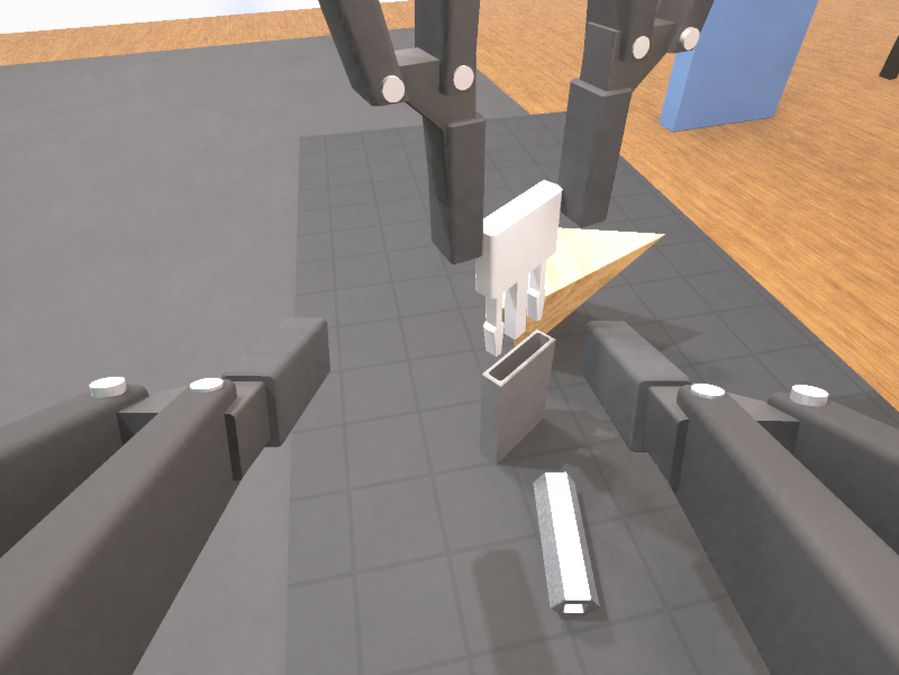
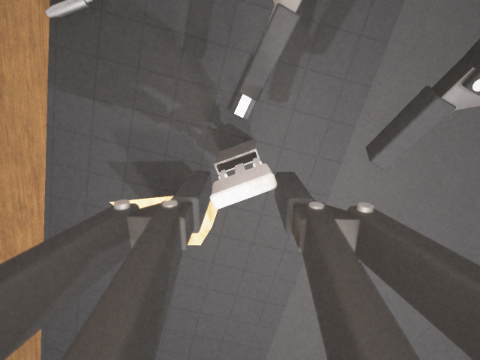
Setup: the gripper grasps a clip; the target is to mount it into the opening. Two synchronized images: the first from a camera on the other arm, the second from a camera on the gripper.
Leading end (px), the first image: [514, 333]
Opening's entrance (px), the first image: [520, 355]
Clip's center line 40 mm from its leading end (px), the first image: [518, 233]
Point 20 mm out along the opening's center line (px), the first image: [524, 312]
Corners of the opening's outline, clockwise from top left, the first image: [487, 373], [537, 331], [550, 339], [500, 381]
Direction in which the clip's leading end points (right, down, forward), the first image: [0.06, 0.71, 0.70]
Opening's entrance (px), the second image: [236, 162]
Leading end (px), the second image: [240, 167]
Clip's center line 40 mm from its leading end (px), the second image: [242, 185]
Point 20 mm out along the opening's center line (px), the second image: [235, 169]
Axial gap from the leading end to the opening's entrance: 10.8 mm
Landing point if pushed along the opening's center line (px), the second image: [240, 163]
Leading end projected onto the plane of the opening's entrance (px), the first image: [512, 355]

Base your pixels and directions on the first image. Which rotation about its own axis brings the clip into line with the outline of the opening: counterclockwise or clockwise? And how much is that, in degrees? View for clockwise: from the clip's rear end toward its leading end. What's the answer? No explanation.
0°

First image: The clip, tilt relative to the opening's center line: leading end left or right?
Right

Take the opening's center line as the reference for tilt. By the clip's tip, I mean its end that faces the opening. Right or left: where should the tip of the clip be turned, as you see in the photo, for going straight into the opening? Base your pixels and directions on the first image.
left

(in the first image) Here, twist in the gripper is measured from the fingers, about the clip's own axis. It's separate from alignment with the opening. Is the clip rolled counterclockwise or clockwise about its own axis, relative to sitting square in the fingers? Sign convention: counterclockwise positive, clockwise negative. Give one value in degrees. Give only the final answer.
+21

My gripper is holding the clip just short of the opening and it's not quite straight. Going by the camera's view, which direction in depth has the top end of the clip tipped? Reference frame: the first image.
Toward the camera

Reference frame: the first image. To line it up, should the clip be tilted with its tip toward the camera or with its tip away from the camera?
Tilt it 2° with its tip toward the camera.
